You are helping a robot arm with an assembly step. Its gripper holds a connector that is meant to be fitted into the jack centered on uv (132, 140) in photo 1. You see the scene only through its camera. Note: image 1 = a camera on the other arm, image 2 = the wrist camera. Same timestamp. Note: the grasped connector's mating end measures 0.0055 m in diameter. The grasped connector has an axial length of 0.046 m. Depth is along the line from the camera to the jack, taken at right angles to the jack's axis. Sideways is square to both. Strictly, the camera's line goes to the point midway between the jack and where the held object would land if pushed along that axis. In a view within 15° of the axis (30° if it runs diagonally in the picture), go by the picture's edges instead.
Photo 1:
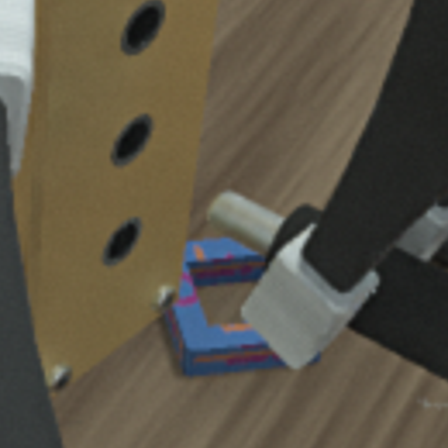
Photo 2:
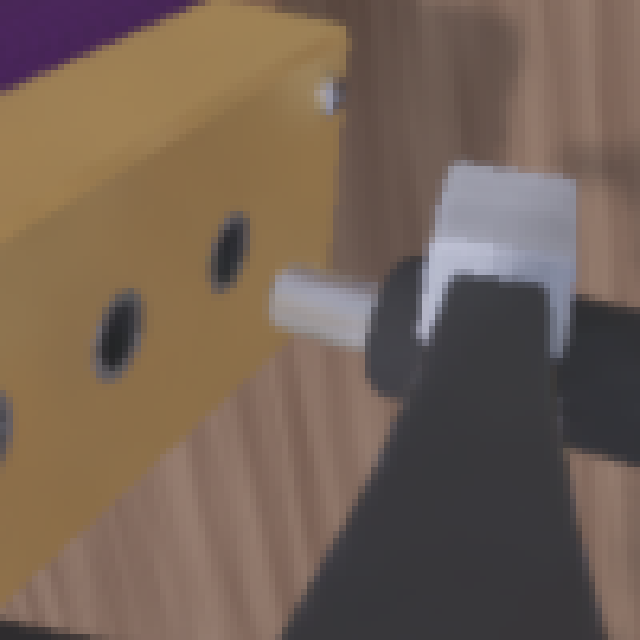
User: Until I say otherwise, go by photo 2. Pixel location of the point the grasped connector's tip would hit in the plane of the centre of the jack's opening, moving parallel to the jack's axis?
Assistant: (161, 258)
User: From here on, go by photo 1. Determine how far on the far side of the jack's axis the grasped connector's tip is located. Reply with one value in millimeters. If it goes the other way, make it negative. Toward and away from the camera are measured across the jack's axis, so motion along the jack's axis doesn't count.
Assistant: 7.8
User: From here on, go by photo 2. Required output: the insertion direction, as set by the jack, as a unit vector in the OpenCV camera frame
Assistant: [-0.93, -0.23, 0.27]
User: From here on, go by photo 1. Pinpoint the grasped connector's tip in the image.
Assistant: (216, 207)
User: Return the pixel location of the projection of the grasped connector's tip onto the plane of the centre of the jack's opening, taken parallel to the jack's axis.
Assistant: (150, 162)
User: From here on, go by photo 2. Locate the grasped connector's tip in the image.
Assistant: (281, 293)
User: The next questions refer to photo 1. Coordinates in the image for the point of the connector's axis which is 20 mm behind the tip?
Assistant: (354, 278)
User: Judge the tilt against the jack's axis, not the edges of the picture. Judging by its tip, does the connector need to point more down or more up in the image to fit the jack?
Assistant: up
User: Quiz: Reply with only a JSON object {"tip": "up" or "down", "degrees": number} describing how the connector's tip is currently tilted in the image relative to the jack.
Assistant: {"tip": "down", "degrees": 7}
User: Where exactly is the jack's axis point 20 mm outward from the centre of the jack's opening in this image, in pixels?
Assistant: (254, 225)
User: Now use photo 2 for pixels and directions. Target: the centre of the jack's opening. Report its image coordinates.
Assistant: (119, 336)
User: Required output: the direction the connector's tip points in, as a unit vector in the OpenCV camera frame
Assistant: [-0.90, -0.20, 0.39]
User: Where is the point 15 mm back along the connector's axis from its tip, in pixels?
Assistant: (446, 338)
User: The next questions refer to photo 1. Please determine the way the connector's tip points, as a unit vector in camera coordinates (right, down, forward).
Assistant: [-0.71, -0.34, 0.61]
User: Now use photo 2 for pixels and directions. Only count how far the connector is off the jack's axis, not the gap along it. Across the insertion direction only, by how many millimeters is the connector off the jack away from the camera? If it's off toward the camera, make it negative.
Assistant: +3.3 mm
